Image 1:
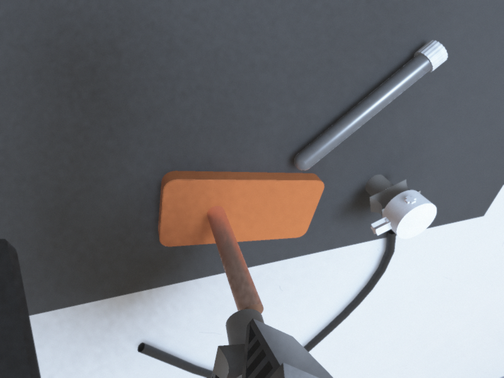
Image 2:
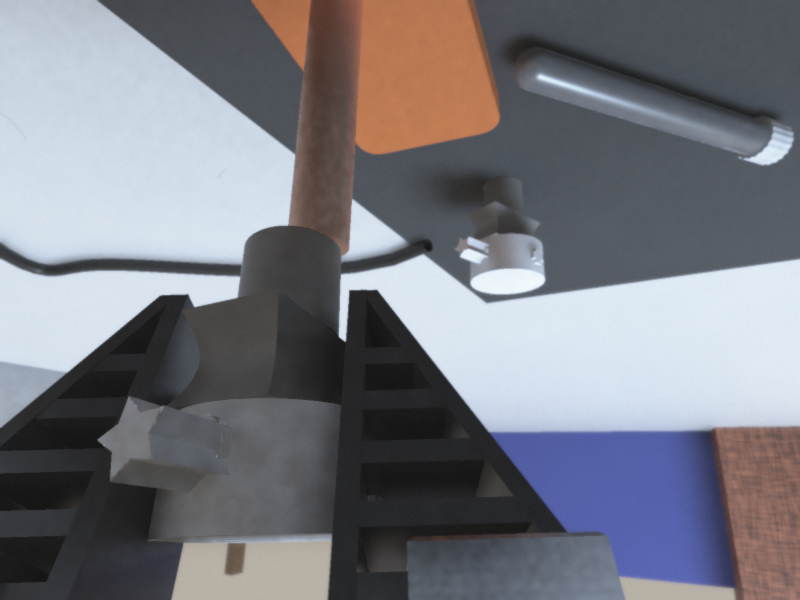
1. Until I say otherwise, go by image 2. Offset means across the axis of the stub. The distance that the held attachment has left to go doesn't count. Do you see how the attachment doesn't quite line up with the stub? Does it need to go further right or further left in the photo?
It needs to go further right.
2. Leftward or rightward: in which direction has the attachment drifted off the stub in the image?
Leftward
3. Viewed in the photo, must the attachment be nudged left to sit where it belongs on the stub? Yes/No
No
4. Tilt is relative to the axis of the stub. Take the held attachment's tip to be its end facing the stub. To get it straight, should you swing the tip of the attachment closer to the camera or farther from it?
closer
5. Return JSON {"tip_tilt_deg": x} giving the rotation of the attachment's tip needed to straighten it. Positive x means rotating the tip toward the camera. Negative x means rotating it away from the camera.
{"tip_tilt_deg": 9}
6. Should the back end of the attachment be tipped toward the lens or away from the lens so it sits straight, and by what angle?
Away from the lens, 9°
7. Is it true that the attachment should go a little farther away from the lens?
Yes
